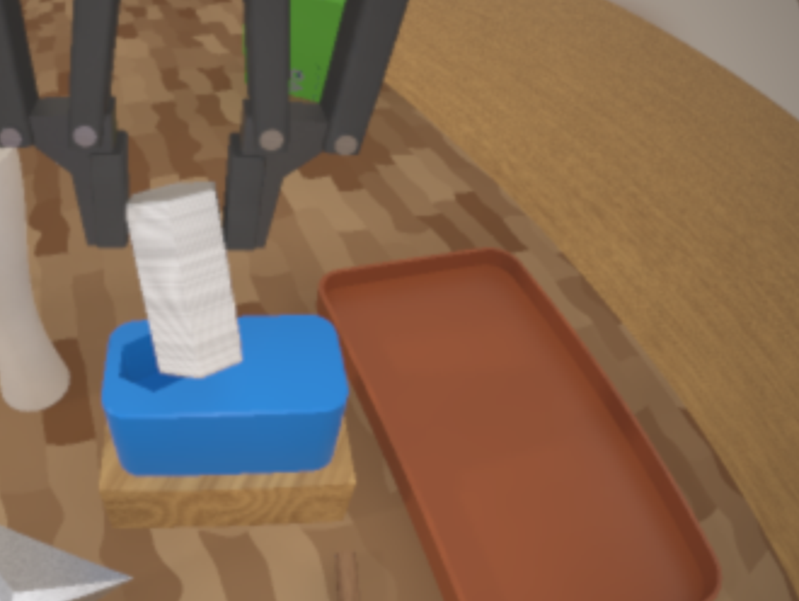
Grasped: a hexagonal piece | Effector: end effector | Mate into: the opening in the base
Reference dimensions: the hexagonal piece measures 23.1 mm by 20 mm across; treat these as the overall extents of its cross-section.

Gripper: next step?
Swing the hexagonal piece's top 5° right and 23° to the near side, pivoting on its bottom. Move the hexagonal piece 12.8 mm left and 30.3 mm to the far side. Then guide it straight in.
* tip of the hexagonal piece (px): (201, 357)
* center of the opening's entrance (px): (156, 359)
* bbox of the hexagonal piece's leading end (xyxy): [163, 340, 239, 377]
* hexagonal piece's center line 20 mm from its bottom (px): (187, 282)
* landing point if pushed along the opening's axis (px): (206, 431)
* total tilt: 23°
